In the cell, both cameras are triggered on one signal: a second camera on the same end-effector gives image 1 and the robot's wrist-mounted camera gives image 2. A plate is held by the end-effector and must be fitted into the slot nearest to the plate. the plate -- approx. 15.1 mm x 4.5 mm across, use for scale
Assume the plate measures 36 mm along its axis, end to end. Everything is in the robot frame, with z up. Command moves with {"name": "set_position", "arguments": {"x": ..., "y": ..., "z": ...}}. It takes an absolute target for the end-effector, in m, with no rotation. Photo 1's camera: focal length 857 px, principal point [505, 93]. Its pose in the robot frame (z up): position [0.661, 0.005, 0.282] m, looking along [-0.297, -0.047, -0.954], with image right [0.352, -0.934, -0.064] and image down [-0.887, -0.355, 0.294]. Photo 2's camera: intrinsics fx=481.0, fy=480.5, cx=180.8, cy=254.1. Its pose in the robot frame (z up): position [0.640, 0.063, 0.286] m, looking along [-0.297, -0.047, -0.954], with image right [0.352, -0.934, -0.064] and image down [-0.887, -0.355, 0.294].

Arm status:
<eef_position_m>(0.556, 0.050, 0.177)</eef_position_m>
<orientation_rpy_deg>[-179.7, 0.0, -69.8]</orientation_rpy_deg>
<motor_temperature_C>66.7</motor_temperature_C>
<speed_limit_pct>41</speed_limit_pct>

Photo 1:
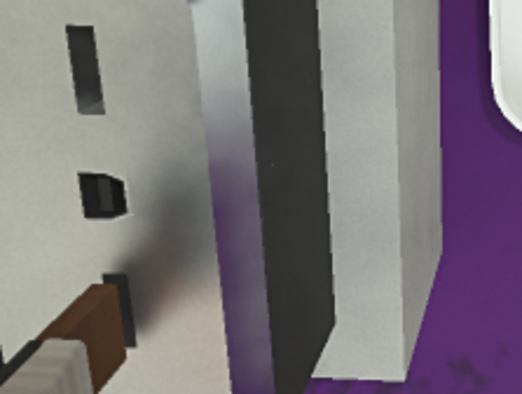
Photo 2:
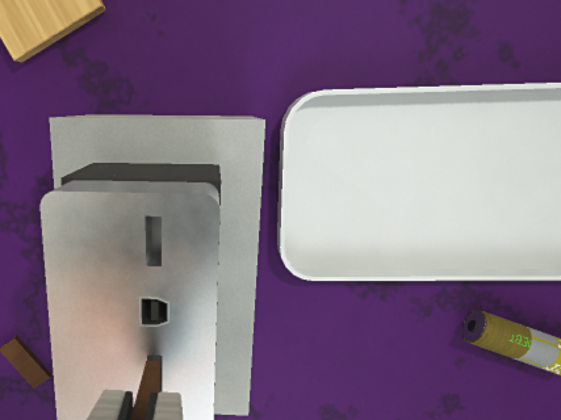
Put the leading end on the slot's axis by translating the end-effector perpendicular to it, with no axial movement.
{"name": "set_position", "arguments": {"x": 0.556, "y": 0.050, "z": 0.177}}
